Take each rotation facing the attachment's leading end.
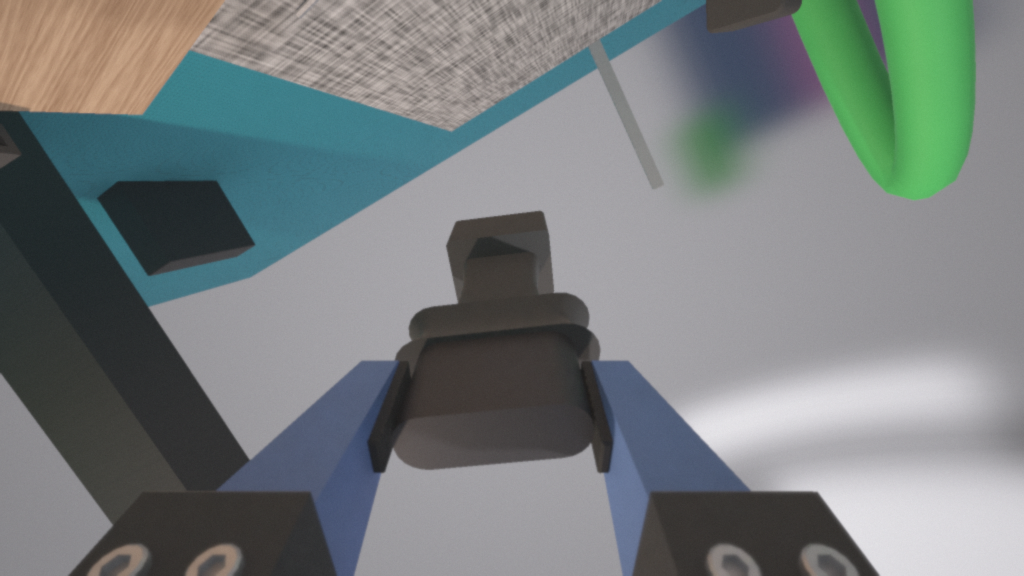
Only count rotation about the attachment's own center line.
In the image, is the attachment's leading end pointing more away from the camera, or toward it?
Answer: Away
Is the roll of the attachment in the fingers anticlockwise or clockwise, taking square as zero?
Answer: Clockwise
